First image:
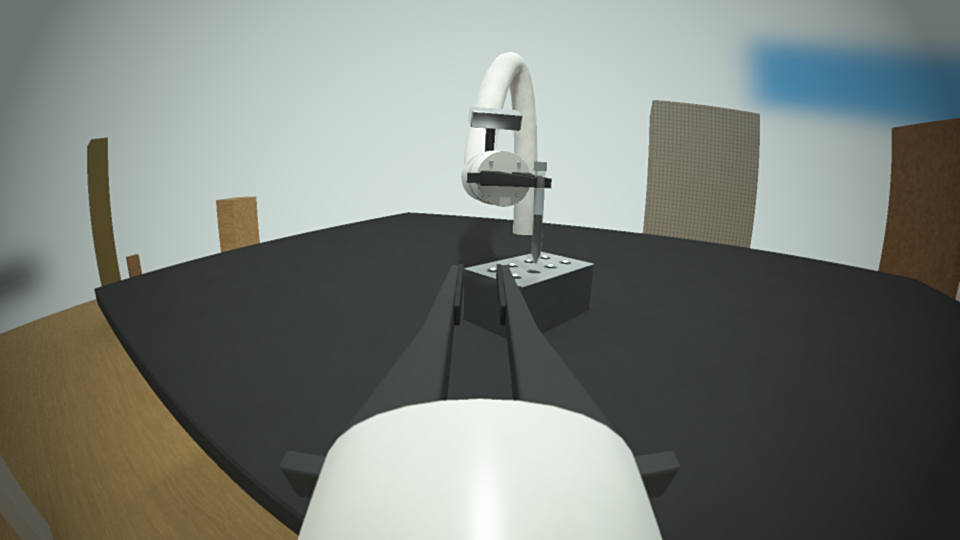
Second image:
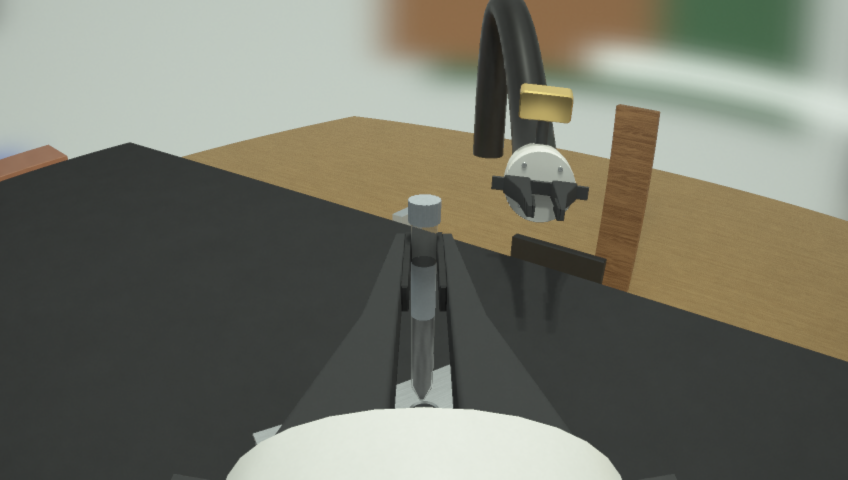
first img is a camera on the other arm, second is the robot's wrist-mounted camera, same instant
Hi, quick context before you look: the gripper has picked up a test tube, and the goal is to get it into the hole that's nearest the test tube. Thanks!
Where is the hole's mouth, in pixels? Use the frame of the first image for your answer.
(533, 271)
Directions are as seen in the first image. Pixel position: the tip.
(535, 263)
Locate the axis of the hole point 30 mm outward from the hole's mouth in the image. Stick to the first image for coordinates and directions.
(535, 239)
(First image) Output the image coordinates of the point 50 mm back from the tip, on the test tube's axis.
(538, 209)
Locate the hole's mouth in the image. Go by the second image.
(424, 411)
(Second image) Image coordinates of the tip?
(421, 399)
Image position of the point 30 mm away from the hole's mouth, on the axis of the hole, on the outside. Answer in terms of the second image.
(425, 361)
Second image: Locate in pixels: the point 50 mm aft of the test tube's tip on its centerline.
(423, 305)
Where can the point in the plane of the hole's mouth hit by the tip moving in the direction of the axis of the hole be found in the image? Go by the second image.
(421, 411)
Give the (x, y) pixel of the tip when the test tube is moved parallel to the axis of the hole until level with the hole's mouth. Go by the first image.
(535, 271)
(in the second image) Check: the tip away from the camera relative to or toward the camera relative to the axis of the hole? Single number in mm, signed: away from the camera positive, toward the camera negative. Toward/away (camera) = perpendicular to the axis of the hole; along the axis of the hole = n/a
0
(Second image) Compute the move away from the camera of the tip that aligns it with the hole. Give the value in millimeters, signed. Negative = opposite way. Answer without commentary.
0
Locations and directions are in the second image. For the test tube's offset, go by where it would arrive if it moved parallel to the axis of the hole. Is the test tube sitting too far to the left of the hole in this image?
Yes
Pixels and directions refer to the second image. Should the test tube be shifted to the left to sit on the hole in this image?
No
